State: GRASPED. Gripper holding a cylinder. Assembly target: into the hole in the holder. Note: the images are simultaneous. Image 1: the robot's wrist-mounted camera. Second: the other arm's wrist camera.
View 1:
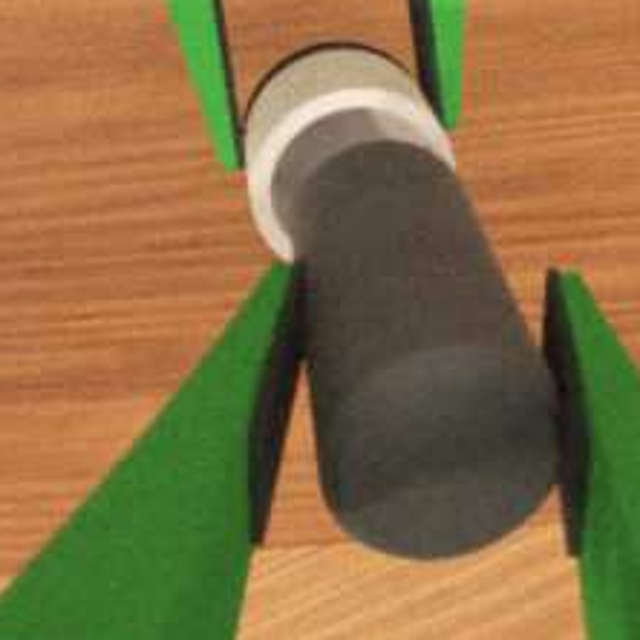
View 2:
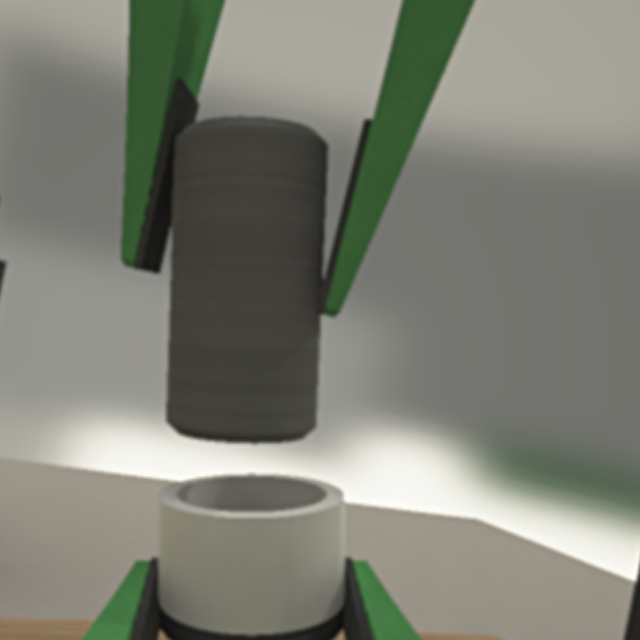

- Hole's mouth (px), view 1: x=355, y=185
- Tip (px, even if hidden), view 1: x=378, y=216
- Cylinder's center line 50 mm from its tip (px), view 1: x=442, y=442
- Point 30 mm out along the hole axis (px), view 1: x=389, y=284
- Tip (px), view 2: x=240, y=433
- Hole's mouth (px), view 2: x=251, y=492
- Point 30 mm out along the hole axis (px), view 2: x=251, y=329
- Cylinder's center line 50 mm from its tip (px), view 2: x=251, y=158
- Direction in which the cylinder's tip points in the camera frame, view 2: [-0.04, 1.00, 0.04]
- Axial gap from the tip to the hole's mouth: 10.9 mm
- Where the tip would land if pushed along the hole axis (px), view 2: x=240, y=492
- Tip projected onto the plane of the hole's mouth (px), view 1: x=367, y=184
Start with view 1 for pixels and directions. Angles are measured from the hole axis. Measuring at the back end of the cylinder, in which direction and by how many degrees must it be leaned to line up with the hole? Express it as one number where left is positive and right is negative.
-2°
